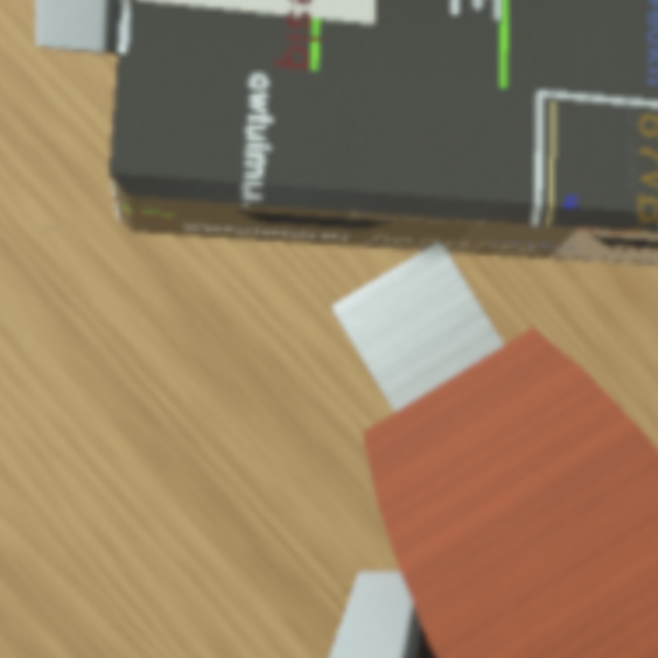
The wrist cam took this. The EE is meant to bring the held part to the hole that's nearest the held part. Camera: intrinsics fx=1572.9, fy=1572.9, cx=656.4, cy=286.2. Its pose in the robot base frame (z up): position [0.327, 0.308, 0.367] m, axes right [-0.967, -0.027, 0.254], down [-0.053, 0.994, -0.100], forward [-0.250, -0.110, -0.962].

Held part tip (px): (388, 276)
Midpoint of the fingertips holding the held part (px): (644, 653)
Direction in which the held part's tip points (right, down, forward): [-0.53, -0.83, 0.15]
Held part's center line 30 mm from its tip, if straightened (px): (375, 622)
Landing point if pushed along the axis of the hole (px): (389, 232)
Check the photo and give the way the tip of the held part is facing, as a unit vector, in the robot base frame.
[0.52, -0.83, -0.20]
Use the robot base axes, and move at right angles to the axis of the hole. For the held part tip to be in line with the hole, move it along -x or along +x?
+x
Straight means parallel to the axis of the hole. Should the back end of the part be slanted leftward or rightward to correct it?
It should be slanted leftward.
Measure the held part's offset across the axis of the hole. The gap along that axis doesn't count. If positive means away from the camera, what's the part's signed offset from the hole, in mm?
+2.8 mm
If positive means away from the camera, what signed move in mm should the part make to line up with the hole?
-2.8 mm
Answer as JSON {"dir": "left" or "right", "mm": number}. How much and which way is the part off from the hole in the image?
{"dir": "right", "mm": 6.5}
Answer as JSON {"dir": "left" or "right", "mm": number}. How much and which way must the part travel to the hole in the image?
{"dir": "left", "mm": 6.5}
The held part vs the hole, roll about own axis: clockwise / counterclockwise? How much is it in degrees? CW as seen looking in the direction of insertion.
Counterclockwise, 16 deg
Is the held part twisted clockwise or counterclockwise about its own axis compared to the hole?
Counterclockwise
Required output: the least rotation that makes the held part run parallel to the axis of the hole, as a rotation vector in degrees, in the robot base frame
[-7, 3, -32]
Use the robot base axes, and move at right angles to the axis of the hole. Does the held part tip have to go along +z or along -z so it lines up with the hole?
+z
